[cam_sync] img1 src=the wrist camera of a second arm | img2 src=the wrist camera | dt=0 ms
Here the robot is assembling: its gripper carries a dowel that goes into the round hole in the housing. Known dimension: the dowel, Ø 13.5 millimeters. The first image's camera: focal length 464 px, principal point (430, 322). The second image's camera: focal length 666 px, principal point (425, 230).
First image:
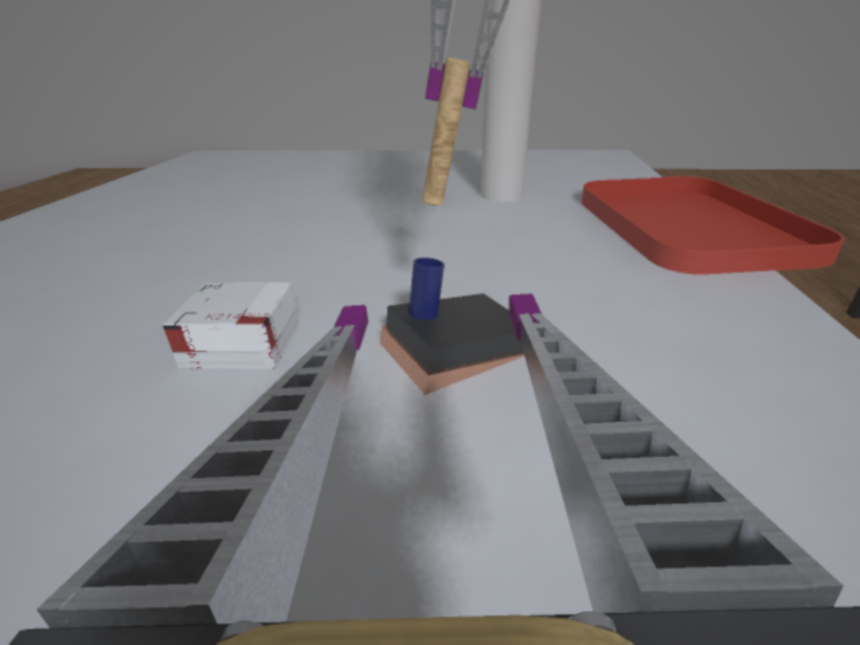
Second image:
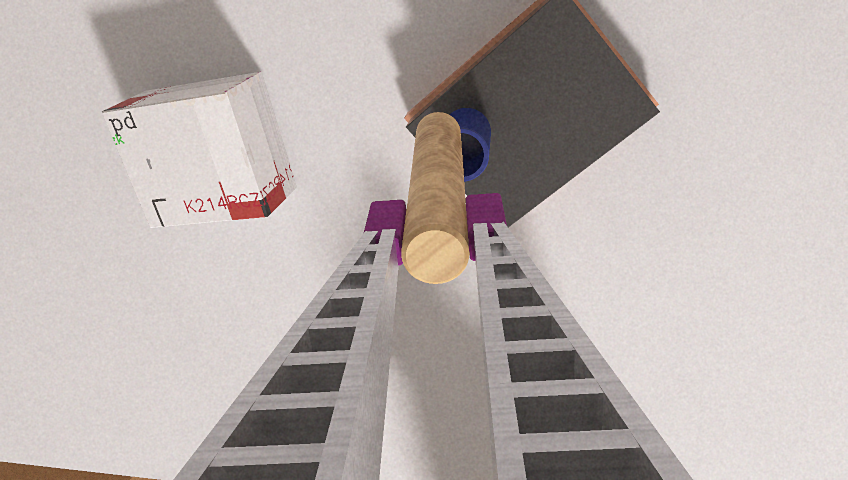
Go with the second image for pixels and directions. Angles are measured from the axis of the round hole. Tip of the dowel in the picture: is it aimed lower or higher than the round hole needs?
higher
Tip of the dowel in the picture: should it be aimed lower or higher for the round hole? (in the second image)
lower
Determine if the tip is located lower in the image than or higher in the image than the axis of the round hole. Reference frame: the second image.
higher
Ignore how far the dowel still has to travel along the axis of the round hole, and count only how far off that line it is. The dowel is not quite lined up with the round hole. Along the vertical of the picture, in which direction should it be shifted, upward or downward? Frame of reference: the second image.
Downward
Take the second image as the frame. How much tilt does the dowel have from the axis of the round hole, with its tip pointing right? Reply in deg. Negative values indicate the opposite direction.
-5
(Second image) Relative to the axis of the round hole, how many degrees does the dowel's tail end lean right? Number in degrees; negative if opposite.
+5
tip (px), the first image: (432, 202)
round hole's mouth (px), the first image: (429, 262)
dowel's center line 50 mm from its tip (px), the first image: (448, 117)
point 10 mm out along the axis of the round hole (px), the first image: (430, 247)
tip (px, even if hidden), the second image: (438, 132)
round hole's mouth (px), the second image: (461, 155)
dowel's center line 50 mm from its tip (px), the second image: (436, 197)
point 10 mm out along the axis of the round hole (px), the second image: (459, 162)
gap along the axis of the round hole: 33.9 mm
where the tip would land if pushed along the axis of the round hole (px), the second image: (447, 110)
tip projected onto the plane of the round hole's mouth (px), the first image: (426, 253)
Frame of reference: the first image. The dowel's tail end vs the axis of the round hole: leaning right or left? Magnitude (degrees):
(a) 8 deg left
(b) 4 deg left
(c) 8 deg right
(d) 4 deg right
d
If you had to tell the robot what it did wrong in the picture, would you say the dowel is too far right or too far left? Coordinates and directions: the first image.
I'd say it's too far left.
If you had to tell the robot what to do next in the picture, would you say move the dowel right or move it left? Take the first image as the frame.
I'd say move it right.
